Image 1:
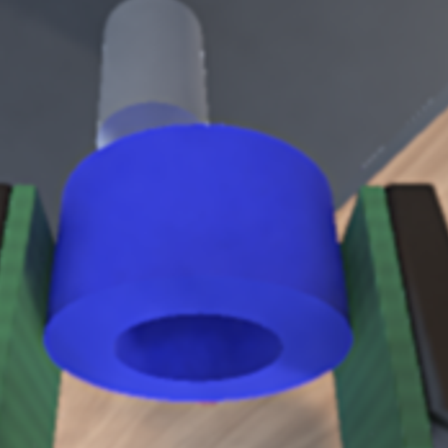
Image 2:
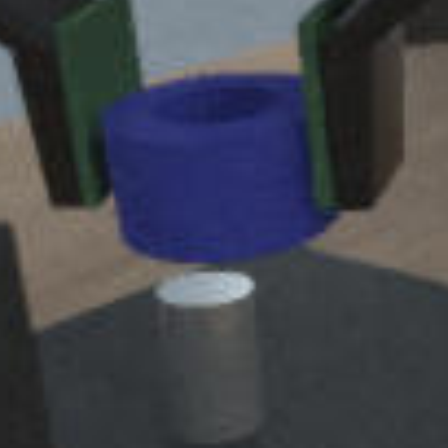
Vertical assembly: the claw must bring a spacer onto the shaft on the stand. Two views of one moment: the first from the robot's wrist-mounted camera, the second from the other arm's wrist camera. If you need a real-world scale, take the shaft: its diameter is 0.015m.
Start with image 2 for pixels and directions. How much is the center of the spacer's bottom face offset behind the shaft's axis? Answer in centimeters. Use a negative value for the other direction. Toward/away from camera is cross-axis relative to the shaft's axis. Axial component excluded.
-0.3
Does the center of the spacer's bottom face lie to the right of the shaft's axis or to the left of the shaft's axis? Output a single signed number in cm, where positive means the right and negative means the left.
0.5
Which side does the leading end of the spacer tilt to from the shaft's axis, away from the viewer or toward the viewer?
away
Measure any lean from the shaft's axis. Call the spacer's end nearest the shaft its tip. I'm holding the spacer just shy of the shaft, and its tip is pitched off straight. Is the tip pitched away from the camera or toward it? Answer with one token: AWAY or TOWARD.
AWAY
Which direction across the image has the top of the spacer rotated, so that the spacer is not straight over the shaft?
Left
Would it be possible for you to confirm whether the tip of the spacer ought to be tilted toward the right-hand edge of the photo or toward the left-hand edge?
It ought to be tilted toward the left-hand edge.
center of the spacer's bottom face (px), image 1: [197, 215]
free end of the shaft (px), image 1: [153, 145]
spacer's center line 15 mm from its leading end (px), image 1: [197, 323]
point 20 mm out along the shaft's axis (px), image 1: [153, 267]
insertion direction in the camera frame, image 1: [-0.04, -0.81, 0.58]
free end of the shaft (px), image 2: [205, 288]
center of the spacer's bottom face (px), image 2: [231, 220]
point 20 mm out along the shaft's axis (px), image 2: [195, 164]
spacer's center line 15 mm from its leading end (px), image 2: [218, 126]
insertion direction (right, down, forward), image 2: [0.02, 0.93, 0.37]
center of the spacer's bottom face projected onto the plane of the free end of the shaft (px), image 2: [236, 291]
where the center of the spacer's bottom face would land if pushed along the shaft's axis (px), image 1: [193, 148]
